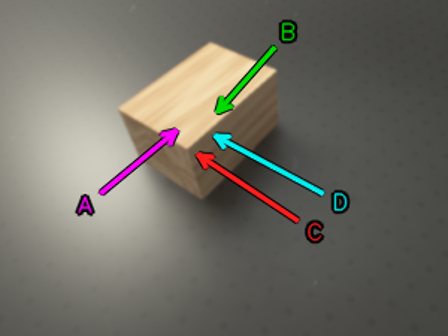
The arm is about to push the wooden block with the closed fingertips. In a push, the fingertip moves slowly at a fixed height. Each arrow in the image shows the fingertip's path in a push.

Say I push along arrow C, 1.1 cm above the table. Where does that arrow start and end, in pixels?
From (296, 220) to (199, 155)

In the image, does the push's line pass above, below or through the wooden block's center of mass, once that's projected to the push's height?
Below it

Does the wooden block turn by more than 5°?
Yes
